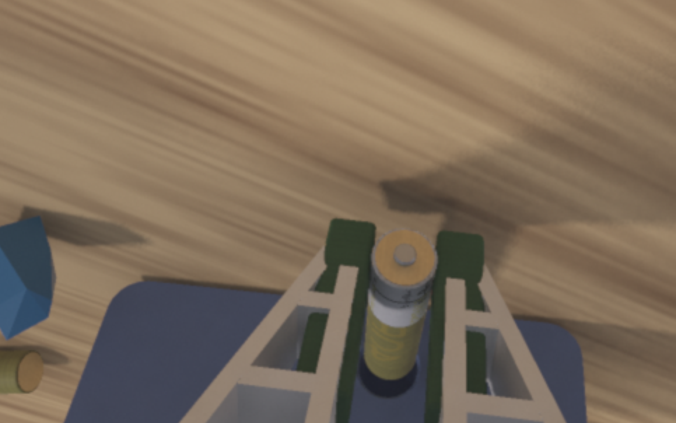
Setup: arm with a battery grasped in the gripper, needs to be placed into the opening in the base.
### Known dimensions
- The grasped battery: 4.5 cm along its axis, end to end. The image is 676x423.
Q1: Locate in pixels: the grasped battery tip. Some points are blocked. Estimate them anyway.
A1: (390, 353)
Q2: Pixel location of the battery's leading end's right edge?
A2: (415, 355)
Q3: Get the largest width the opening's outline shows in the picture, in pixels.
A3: 59
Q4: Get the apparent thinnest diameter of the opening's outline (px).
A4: 57
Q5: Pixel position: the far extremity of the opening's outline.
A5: (389, 338)
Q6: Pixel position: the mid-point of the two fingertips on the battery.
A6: (405, 245)
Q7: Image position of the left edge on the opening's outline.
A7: (358, 365)
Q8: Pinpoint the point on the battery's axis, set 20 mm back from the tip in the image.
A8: (395, 315)
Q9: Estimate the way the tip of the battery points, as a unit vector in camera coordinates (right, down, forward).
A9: [-0.05, 0.63, 0.77]
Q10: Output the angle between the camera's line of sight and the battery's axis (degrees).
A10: 19.4
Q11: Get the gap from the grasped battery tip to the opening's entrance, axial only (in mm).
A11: 2.4
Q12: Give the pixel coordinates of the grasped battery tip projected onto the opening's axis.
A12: (388, 361)
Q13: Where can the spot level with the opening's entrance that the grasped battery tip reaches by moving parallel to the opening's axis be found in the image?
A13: (389, 359)
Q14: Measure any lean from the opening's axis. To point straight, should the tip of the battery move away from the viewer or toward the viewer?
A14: toward
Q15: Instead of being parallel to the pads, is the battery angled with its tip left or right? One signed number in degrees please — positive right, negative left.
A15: -1.1
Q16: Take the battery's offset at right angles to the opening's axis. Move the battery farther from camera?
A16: No
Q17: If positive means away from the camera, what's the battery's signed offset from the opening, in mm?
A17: +1.6 mm
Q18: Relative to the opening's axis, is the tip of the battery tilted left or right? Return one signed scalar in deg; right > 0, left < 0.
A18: -2.1
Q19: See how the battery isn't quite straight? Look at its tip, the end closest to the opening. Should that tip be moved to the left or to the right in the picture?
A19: Right
